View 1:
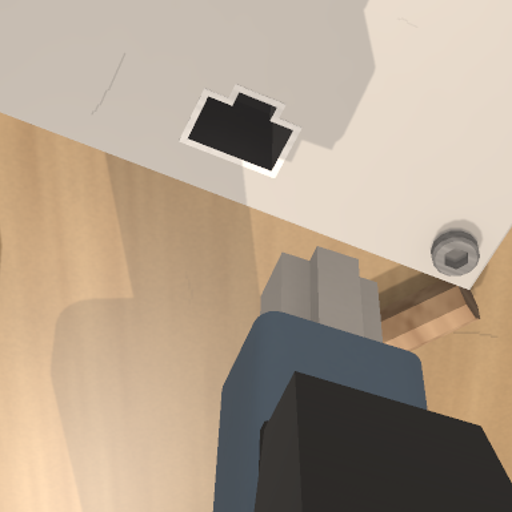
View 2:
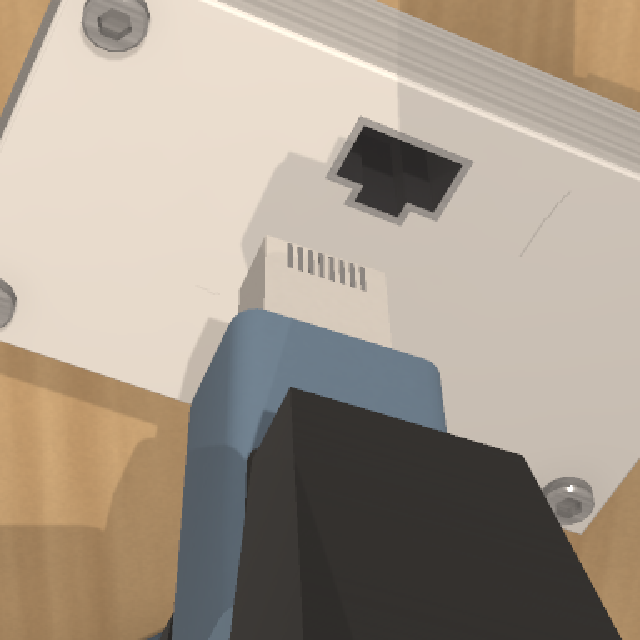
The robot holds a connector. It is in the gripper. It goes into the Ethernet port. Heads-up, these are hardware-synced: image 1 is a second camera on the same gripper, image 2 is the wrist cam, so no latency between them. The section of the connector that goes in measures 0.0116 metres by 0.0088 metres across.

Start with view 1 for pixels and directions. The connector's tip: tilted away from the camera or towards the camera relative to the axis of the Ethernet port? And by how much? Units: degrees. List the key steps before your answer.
If it were straight, the connector would be seen about 37° from end-on
It's seen about 37° from end-on
Its back end leans 37 - 37 = 0°
Answer: 0°
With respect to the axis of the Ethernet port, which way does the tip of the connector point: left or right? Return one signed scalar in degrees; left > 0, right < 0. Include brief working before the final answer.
Tip at [319, 287]
10 mm back along its center line: [320, 344]
If it were straight, that would be at [320, 344]
The difference has a component of 0.0 px right
At about 9.33 px/mm, that's 0.0 / 9.33 = 0.0 mm
Its back end leans asin(0.0 / 10) = 0° that way
Answer: 0
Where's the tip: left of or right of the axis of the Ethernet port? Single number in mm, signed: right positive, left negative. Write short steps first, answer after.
Tip at [319, 287], Ethernet port at [240, 134]
Gap along the axis ≈ 26.2 mm
Pushed straight in, it lands at [315, 167]
Its miss has a component of 75.9 px right
Scale that way ≈ 7.68 px/mm
Offset = 75.9 / 7.68 = 9.9 mm
Answer: 9.9
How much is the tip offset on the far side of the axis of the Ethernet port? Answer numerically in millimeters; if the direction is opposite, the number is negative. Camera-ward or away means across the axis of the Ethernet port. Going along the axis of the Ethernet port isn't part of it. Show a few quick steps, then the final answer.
View 1: tip at [319, 287], Ethernet port at [240, 134]
View 2: tip at [312, 279], Ethernet port at [399, 169]
Let g be the gap along the axis, d the offset away from view 1's camera, and s the offset to the right in view 1
s ≈ 9.9 mm
In view 1 it looks 16.8 mm out along the axis: 0.5 g + 0.86 d - 0.05 s = 16.8
In view 2 it looks 9.1 mm out along the axis: 0.55 g - 0.83 d - 0.13 s = 9.1
Solving: g = 26.2 mm, d = 4.9 mm
Answer: 4.9
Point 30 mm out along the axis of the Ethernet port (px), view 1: [230, 272]
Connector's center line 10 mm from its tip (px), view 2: [313, 350]
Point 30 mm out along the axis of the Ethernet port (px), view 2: [419, 349]
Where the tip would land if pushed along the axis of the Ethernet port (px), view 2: [308, 129]
